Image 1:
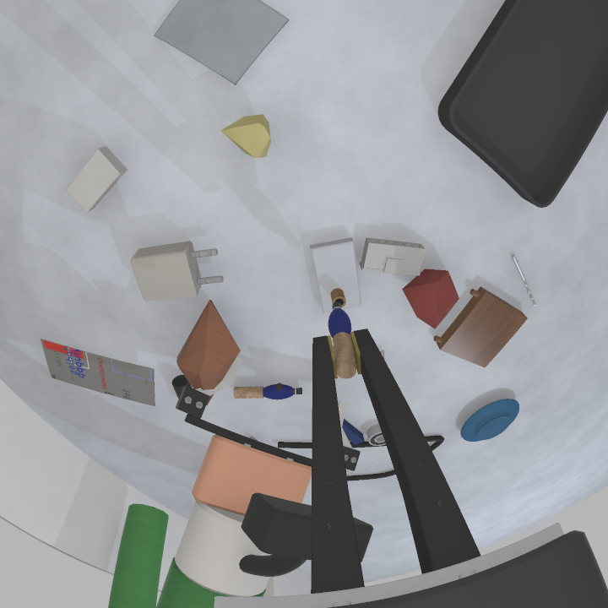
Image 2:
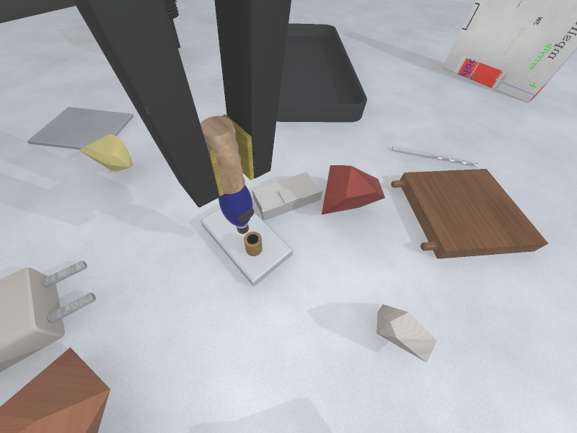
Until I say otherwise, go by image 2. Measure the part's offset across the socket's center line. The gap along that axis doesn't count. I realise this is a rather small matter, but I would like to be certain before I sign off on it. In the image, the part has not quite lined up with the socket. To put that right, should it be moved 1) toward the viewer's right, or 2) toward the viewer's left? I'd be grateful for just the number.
1
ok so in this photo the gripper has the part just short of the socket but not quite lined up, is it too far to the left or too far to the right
too far to the left
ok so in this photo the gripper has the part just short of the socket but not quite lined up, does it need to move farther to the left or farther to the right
farther to the right
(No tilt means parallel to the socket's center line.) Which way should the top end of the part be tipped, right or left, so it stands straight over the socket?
It should be tipped right.
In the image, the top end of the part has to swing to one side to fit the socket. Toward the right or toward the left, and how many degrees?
Toward the right, 2.0°
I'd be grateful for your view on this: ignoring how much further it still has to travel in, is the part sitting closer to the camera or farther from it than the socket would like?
farther
